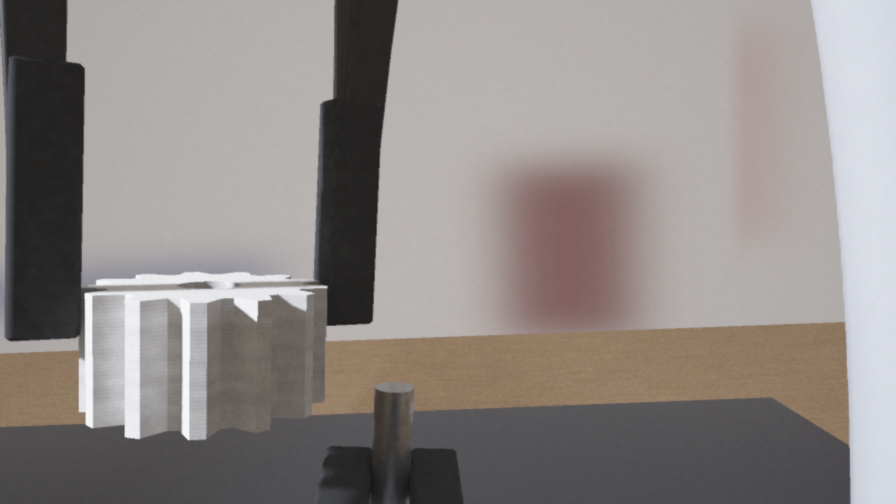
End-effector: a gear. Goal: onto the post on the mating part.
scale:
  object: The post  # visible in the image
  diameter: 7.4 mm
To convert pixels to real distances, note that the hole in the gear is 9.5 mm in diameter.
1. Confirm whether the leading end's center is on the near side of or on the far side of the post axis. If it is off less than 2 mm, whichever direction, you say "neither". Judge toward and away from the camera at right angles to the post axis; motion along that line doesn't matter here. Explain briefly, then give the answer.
Leading end at (208, 400), post at (394, 387)
Gap along the axis ≈ 2.0 mm
Pushed straight on, it lands at (208, 413)
Its miss has a component of 24.6 px to the near side
Scale that way ≈ 1.65 px/mm
Offset = 24.6 / 1.65 = 14.9 mm
Final answer: Near side
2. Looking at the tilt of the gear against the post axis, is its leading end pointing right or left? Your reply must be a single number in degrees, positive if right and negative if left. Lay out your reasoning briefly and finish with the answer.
Leading end at (208, 400)
10 mm back along its center line: (209, 337)
If it were straight, that would be at (210, 337)
The difference has a component of 1.0 px left
At about 6.75 px/mm, that's 1.0 / 6.75 = 0.1 mm
Its back end leans asin(0.1 / 10) = 1° that way, so its leading end points right
Final answer: 1
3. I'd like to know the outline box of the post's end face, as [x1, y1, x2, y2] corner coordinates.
[374, 382, 414, 392]
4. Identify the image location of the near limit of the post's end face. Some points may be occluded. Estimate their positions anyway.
(396, 392)
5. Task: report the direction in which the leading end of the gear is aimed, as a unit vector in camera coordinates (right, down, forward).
[-0.03, 1.00, 0.08]
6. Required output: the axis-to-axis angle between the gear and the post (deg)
1°
